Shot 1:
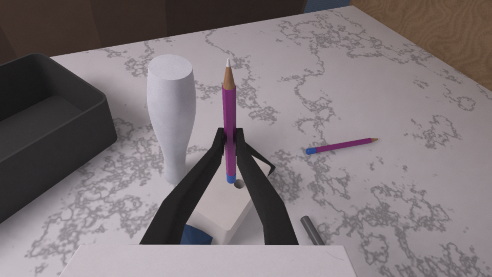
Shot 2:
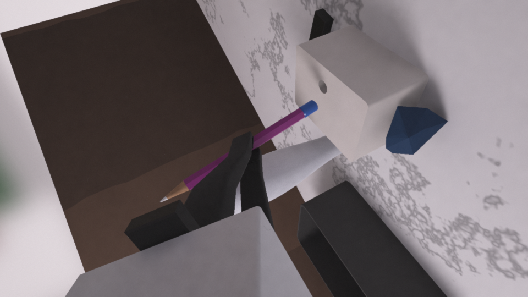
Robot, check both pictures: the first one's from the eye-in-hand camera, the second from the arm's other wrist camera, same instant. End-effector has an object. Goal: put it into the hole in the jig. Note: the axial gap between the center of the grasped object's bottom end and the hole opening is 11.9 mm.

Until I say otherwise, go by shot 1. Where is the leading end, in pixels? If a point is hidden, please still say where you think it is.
[231, 180]

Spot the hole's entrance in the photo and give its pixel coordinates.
[239, 183]

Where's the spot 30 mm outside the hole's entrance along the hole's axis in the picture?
[244, 165]

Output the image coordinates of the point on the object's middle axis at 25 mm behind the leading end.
[231, 163]

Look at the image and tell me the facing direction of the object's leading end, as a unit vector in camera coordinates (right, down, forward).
[-0.03, 0.65, 0.76]

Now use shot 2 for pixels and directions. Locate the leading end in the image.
[315, 104]

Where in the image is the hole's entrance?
[322, 86]

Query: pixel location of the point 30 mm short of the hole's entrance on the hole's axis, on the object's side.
[287, 101]

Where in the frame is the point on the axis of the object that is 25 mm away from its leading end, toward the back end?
[287, 122]

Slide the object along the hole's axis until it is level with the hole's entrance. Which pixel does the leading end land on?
[328, 98]

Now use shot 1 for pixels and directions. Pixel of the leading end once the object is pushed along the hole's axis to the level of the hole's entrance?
[229, 186]

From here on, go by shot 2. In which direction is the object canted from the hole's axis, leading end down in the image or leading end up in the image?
up

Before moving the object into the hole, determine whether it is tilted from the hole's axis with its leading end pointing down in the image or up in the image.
up

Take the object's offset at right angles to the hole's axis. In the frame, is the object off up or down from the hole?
down

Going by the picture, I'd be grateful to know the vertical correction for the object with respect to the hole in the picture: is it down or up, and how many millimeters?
Up, 9.6 mm

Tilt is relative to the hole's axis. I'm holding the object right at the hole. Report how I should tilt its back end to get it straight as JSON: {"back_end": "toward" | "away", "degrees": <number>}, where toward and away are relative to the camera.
{"back_end": "toward", "degrees": 2}

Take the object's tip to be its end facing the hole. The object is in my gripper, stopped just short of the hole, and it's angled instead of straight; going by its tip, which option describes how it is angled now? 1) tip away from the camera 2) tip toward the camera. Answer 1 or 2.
2

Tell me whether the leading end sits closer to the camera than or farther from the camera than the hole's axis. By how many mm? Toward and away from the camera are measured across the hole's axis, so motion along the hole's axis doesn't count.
1.3 mm closer
